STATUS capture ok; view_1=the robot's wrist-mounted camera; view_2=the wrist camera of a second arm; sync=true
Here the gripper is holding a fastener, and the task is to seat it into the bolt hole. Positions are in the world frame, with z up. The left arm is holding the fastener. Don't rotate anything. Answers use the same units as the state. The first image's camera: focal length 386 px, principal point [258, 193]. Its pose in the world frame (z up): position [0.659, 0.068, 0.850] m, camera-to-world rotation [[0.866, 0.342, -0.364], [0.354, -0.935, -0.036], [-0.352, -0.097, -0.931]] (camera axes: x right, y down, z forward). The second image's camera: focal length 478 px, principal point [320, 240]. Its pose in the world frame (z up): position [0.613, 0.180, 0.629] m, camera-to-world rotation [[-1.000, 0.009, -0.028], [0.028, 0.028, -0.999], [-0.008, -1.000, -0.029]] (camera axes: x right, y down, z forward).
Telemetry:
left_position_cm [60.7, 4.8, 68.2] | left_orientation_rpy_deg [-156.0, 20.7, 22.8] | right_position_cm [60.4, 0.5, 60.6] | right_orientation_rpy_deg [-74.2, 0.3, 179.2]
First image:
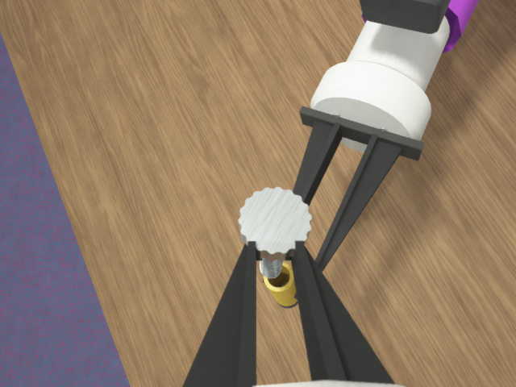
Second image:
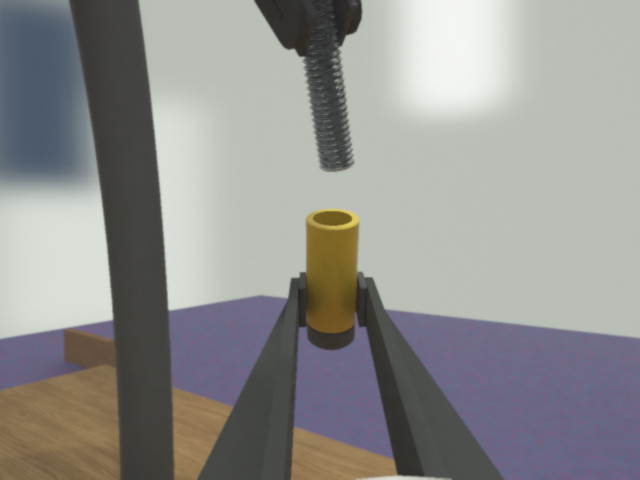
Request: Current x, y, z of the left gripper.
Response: [60.7, 4.8, 68.2]
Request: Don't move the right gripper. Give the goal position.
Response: [60.4, 0.5, 60.6]
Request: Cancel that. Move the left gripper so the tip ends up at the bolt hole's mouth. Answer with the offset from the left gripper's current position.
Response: [0.1, -0.6, -1.7]
